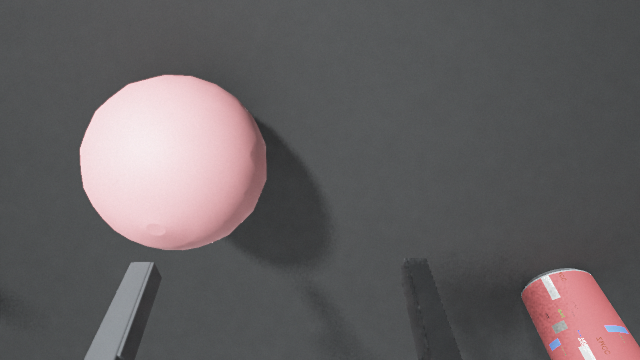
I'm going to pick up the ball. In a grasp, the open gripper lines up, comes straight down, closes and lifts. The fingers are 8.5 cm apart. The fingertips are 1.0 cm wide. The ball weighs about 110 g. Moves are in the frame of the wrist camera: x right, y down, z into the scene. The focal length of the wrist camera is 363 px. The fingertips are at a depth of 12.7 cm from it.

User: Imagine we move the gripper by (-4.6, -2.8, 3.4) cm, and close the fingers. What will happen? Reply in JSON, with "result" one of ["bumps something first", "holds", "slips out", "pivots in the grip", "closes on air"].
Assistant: {"result": "holds"}
